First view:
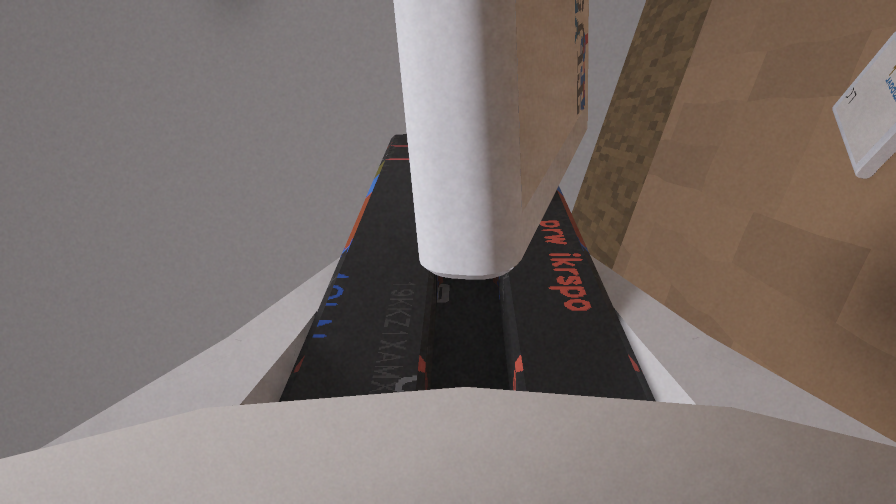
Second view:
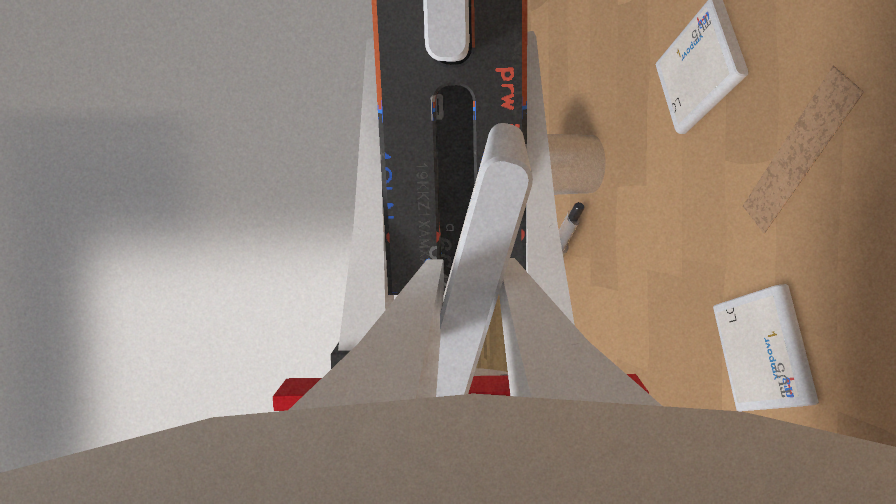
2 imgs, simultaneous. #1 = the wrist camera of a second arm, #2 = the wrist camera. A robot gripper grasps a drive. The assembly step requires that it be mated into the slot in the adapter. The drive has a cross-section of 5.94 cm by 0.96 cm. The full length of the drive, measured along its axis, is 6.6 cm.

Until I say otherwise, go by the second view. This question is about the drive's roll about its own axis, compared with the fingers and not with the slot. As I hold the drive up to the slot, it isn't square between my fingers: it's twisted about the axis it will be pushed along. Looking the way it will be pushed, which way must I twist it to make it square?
Counterclockwise

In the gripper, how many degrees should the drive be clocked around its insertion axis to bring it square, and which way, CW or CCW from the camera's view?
16.5° CCW

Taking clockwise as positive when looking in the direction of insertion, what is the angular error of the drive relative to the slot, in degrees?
16.5°

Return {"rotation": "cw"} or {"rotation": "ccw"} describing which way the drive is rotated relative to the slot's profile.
{"rotation": "cw"}

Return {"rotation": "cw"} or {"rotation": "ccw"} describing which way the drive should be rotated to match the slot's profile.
{"rotation": "ccw"}

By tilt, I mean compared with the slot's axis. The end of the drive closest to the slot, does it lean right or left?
It leans right.

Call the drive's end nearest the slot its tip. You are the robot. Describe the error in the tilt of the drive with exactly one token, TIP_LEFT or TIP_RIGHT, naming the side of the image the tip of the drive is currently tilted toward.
TIP_RIGHT

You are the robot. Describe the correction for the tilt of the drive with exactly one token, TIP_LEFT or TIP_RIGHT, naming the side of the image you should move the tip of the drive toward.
TIP_LEFT

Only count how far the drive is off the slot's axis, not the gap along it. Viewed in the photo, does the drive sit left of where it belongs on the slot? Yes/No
No

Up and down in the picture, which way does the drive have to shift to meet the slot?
Up
